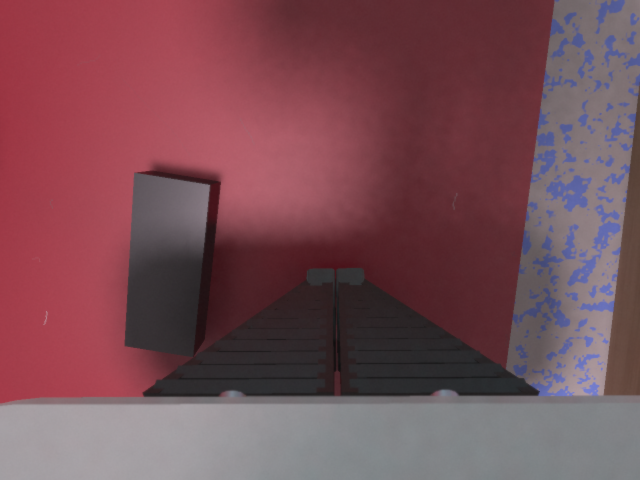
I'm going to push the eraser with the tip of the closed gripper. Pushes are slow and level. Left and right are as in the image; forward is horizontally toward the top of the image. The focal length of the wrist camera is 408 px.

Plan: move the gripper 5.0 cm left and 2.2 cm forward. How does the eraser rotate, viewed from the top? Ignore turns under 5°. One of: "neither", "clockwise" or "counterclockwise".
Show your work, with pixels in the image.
The push goes from [335, 284] to [165, 211].
In the image, it goes mostly left.
The center of mass is at [172, 264].
The push's line passes above the center of mass.
Pushing left, above the center of mass, turns it counterclockwise.
Answer: counterclockwise
